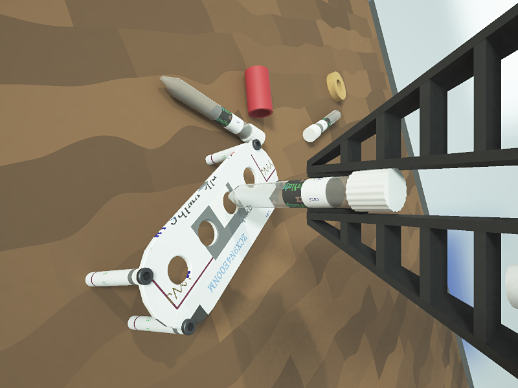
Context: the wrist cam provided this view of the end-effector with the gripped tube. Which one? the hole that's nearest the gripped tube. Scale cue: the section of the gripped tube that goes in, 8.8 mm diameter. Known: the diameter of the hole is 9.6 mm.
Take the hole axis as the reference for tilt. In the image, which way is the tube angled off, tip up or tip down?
Tip up

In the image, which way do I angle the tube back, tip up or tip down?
Tip down

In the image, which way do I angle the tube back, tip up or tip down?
Tip down

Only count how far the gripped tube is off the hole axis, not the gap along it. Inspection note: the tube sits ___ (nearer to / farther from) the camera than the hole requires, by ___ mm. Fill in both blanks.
Nearer to, 3 mm

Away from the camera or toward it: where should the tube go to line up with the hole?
Away from it

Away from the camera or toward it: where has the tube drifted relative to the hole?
Toward it

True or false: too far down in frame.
False

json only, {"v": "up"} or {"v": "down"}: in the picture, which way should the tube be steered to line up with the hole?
{"v": "down"}

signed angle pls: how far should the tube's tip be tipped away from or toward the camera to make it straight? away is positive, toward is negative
-14°

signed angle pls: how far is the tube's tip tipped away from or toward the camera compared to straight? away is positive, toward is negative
+14°

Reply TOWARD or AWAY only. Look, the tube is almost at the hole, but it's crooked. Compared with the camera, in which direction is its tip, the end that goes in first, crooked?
AWAY
